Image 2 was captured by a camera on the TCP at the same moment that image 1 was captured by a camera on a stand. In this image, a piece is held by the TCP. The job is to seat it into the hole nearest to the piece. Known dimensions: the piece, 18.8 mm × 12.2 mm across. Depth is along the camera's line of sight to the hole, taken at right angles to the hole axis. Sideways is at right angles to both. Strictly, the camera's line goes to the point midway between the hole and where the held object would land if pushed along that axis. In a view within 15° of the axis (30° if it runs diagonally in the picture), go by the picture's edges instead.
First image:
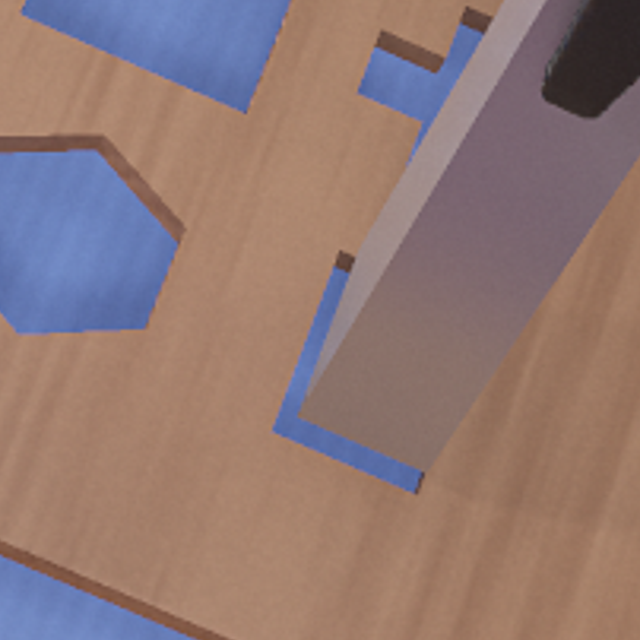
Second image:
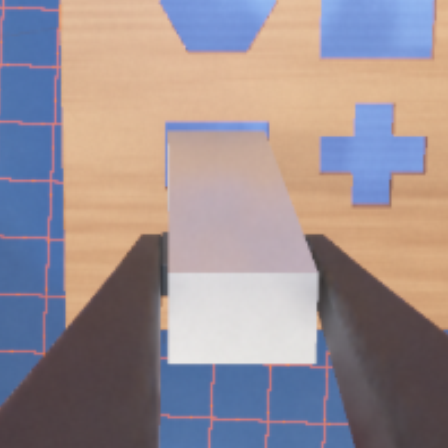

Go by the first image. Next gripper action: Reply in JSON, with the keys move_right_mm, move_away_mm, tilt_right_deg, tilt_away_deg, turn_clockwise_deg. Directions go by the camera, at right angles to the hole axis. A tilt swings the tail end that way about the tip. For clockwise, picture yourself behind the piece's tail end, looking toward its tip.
{"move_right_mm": -0.5, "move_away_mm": 0.2, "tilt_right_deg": 0, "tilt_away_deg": 0, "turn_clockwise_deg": 0}
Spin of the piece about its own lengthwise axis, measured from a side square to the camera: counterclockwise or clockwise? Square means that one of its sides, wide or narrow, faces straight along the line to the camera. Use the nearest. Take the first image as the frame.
counterclockwise
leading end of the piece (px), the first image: (392, 359)
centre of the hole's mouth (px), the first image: (378, 370)
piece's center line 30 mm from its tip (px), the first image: (504, 181)
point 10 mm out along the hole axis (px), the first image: (413, 314)
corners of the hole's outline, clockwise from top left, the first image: (339, 249), (481, 312), (417, 495), (271, 431)
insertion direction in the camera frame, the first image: [-0.27, 0.47, 0.84]
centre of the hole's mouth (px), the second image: (216, 156)
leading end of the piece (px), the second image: (216, 162)
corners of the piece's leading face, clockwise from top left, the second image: (167, 131), (264, 131), (263, 192), (167, 192)
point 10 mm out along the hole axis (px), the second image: (219, 168)
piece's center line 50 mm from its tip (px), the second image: (229, 239)
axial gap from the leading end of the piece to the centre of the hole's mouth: 3 mm
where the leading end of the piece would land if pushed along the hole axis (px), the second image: (215, 158)
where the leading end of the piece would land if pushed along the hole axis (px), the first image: (382, 375)
